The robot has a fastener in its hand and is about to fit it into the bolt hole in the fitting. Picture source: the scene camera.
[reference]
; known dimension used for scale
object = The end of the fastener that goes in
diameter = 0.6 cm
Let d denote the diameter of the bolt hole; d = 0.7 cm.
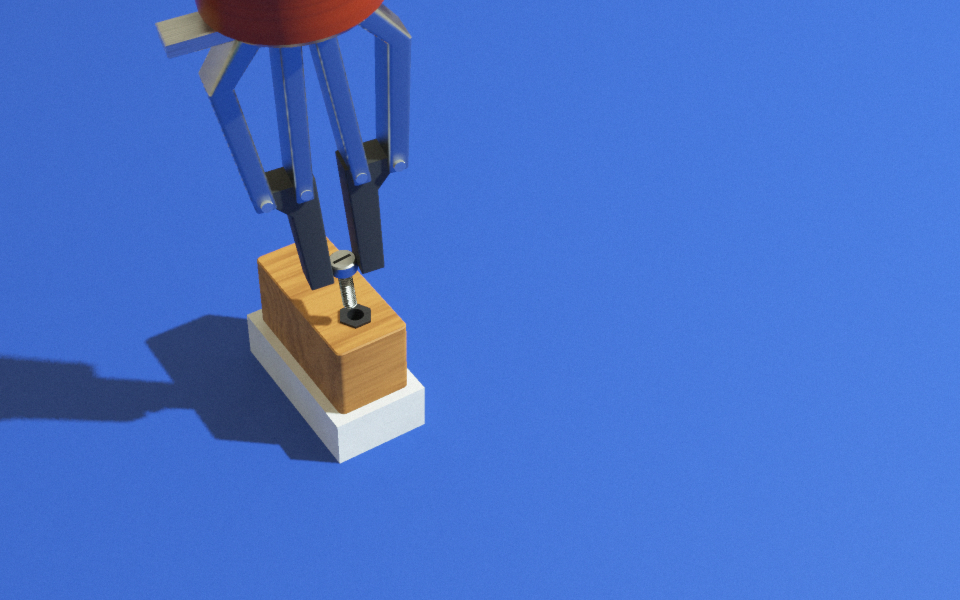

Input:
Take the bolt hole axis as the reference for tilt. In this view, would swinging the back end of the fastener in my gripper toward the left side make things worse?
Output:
Yes
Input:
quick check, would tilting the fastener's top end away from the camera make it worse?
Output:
no
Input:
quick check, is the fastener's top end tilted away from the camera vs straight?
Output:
no
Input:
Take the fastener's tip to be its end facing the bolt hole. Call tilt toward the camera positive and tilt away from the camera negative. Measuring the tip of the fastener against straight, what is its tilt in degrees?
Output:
-2°
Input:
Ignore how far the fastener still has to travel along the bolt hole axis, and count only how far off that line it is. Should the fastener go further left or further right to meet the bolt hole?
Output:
right
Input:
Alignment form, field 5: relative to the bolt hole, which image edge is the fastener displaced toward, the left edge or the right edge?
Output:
Left edge
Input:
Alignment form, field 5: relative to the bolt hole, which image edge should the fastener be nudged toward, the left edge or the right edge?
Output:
Right edge
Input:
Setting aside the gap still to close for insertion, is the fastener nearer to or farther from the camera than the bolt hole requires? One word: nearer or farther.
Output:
nearer
